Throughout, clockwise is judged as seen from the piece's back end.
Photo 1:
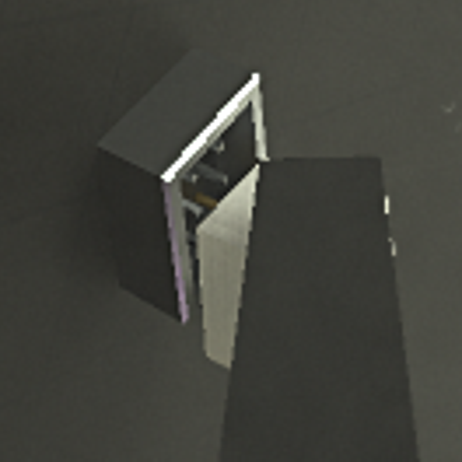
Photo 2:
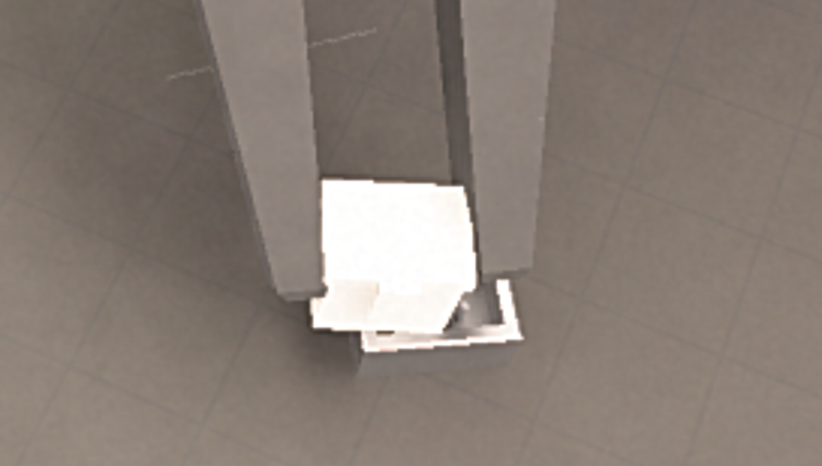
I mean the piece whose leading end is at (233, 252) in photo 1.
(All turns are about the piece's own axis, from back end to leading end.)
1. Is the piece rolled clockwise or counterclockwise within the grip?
clockwise

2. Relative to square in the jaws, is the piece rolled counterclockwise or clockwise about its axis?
clockwise
